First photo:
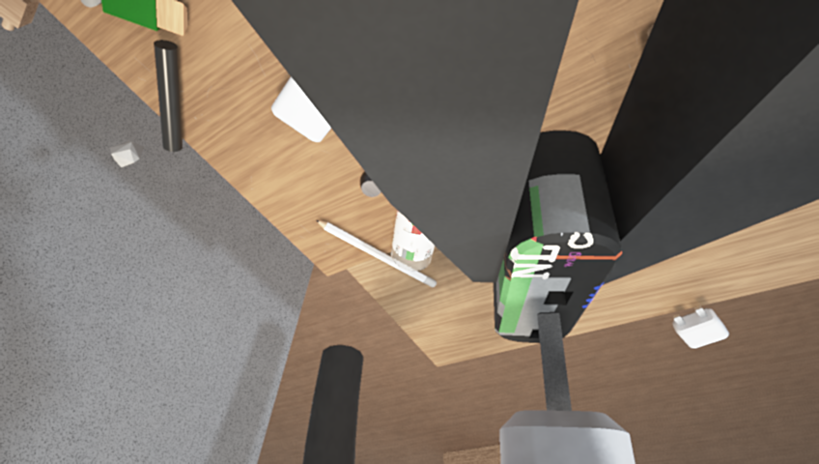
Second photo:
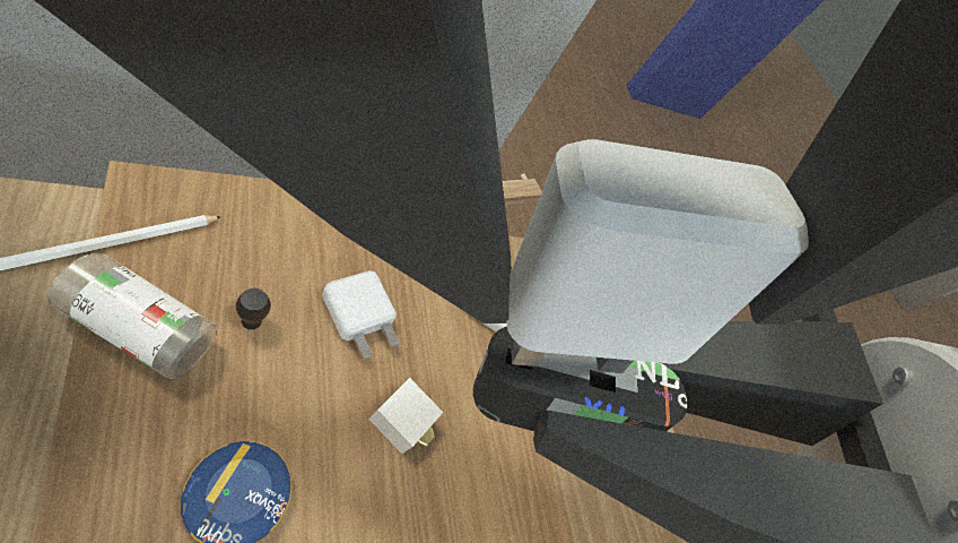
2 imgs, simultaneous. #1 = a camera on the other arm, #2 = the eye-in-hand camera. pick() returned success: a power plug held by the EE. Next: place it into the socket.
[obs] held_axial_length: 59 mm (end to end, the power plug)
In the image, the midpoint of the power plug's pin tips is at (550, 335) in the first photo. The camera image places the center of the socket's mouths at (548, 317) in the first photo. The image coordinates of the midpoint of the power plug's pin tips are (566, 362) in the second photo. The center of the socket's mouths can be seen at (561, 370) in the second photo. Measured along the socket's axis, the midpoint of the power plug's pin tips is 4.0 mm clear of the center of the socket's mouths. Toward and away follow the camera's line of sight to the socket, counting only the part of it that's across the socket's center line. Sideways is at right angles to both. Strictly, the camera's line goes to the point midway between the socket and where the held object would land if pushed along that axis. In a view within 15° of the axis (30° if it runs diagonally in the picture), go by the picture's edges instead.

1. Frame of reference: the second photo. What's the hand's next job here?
Roll the power plug 12 deg clockwise, as seen from its tail end. Then slide it straight in.
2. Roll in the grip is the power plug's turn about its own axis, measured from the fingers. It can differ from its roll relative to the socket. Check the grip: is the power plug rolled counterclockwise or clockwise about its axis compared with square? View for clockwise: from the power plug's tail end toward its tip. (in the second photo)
Counterclockwise
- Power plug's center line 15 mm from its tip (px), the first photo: (558, 409)
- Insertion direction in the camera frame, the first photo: [0.07, -0.85, 0.53]
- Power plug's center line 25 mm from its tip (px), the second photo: (605, 306)
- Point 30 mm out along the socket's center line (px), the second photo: (605, 302)
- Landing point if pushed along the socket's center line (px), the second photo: (561, 370)
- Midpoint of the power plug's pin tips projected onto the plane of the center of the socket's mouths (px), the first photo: (548, 317)
